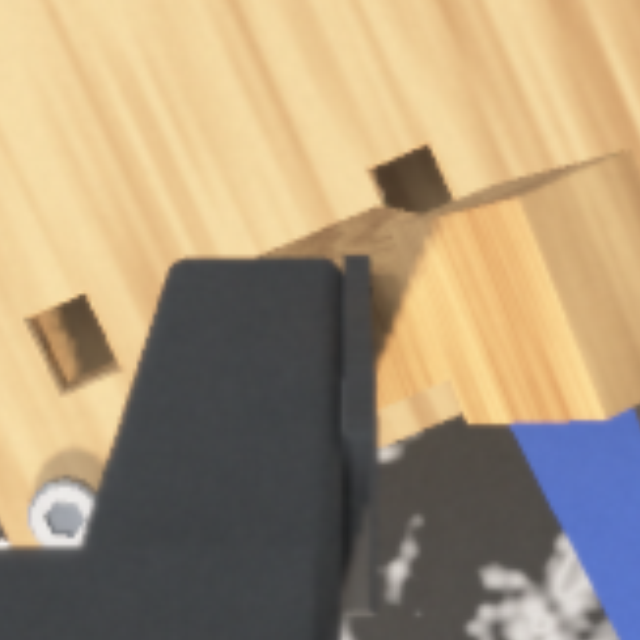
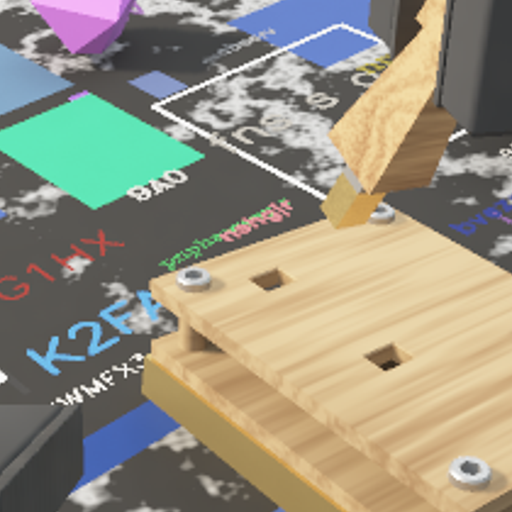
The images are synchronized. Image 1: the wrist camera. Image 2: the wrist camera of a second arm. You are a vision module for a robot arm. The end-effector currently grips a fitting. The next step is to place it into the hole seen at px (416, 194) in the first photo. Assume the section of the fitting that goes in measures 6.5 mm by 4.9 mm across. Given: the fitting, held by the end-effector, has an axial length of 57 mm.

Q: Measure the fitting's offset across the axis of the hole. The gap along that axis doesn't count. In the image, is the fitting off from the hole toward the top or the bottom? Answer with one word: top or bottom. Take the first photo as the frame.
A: bottom
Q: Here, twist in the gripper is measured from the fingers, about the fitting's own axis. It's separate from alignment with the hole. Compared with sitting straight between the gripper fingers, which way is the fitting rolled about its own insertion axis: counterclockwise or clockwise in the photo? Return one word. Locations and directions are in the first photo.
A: counterclockwise
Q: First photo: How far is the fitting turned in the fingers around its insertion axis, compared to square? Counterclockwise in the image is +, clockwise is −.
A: 23°
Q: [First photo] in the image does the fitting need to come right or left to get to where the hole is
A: right
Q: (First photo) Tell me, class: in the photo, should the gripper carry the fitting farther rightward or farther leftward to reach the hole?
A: It should carry it farther rightward.
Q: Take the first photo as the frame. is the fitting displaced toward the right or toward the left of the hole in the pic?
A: toward the left
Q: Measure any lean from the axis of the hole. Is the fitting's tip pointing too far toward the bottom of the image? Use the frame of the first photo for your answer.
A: Yes
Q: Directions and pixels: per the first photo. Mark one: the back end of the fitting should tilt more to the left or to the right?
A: left
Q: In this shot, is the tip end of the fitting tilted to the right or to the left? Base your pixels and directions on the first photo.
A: It's tilted to the left.
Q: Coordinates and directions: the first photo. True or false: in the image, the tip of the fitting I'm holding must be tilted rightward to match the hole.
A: True
